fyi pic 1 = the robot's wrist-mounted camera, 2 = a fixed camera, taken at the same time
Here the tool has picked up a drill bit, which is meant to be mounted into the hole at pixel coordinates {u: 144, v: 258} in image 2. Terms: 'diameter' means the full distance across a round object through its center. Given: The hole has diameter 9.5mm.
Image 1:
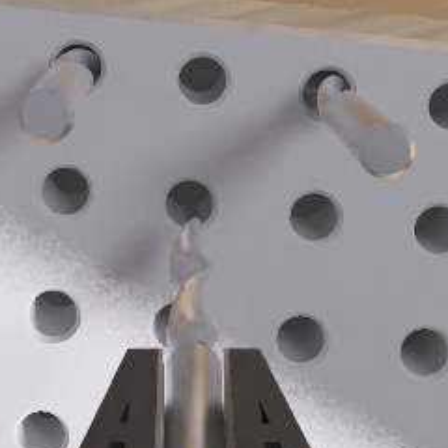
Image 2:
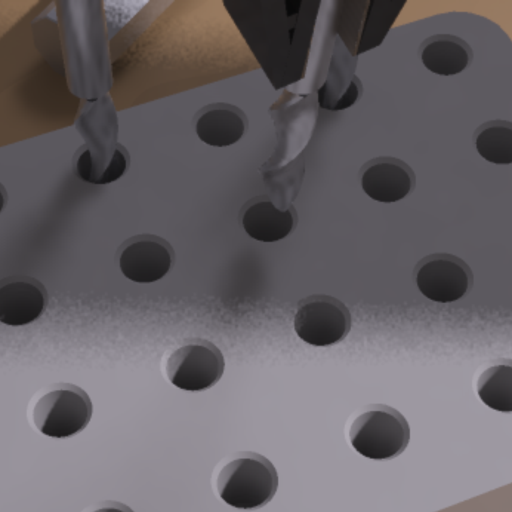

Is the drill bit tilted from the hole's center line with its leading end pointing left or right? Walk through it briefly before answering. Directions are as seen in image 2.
Leading end at (277, 192)
30 mm back along its center line: (293, 107)
If it were straight, that would be at (279, 79)
The difference has a component of 11.9 px right
At about 6.08 px/mm, that's 11.9 / 6.08 = 2.0 mm
Its tail end leans asin(2.0 / 30) = 4° that way, so its leading end points left
So: Left

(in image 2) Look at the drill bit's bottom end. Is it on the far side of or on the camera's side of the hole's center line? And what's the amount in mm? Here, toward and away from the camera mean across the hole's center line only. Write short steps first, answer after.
Image 2: leading end at (277, 192), hole at (144, 258)
Image 1: leading end at (192, 236), hole at (64, 192)
Let g be the gap along the axis, d the offset away from image 2's camera, and s the offset to the right in image 2
s ≈ 24.9 mm
In image 2 it looks 9.6 mm out along the axis: 0.58 g + 0.81 d - 0.06 s = 9.6
In image 1 it looks -0.7 mm out along the axis: 0.26 g - 0.96 d + 0.07 s = -0.7
Solving: g = 11.3 mm, d = 5.6 mm
So: Far side, 5.6 mm

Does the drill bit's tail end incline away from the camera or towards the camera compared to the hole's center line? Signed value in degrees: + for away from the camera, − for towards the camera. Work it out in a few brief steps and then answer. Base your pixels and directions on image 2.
If it were straight, the drill bit would be seen about 38° from end-on
It's seen about 28° from end-on
Its tail end leans 38 - 28 = 10° towards the camera, so its leading end points away from the camera
So: -10

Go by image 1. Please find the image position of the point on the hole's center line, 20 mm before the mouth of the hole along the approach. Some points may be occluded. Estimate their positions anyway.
(54, 219)

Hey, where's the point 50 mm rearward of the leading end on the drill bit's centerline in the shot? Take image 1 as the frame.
(194, 405)

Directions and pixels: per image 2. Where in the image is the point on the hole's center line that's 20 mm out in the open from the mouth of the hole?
(137, 192)

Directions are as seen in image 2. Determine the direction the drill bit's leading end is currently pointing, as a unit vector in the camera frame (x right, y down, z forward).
[-0.09, 0.36, 0.93]

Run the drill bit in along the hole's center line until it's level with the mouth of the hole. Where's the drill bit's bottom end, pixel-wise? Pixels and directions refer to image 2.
(276, 229)

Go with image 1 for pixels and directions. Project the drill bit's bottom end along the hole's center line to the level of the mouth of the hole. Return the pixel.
(190, 220)

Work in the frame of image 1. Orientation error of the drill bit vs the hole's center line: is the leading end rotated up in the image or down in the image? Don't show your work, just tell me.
Up

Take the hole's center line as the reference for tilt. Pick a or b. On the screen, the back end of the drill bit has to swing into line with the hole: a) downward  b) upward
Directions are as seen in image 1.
b

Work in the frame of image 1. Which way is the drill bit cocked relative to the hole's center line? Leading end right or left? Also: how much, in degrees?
Right, 1 degree

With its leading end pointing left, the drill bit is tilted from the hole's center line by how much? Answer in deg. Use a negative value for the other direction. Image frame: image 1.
-1
